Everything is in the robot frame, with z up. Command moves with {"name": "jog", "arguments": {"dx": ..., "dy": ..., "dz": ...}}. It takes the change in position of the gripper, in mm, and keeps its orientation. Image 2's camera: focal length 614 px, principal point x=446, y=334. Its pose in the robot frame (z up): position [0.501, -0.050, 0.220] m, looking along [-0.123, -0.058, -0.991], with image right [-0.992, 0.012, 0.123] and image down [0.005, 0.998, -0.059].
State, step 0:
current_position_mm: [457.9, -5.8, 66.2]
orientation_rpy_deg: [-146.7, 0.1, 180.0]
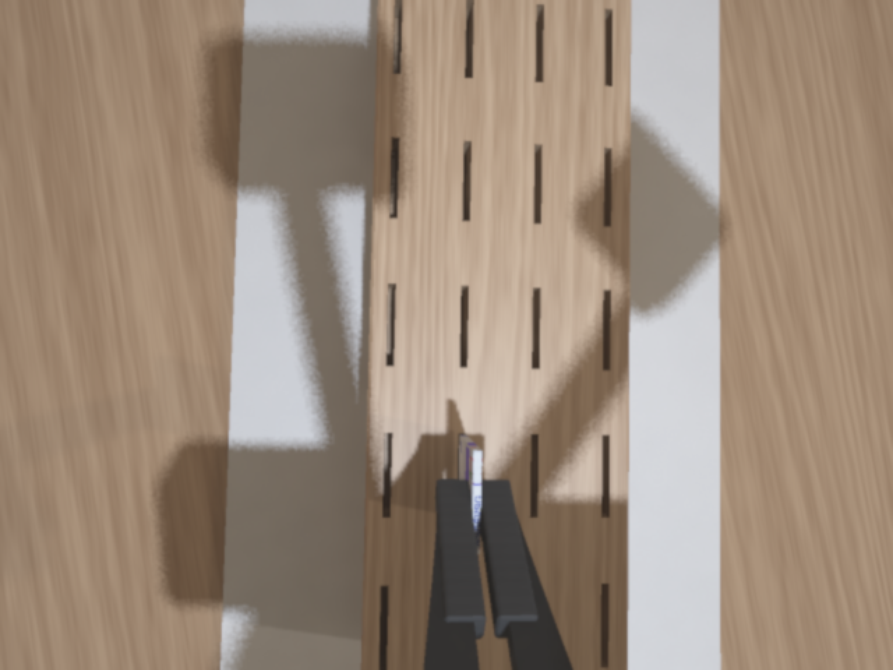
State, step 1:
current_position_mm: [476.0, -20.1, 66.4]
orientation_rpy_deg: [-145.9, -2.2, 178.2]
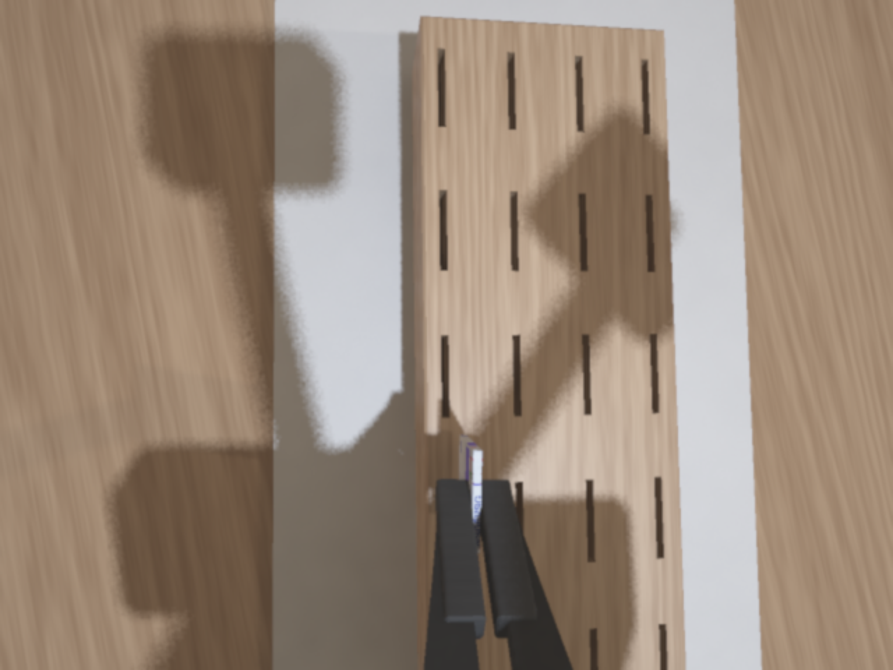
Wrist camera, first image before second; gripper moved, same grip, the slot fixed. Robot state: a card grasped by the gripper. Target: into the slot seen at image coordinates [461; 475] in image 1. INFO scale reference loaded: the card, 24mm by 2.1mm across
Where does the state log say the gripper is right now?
[476.0, -20.1, 66.4]
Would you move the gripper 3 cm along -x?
{"name": "jog", "arguments": {"dx": -30.0, "dy": 0.0, "dz": 0.0}}
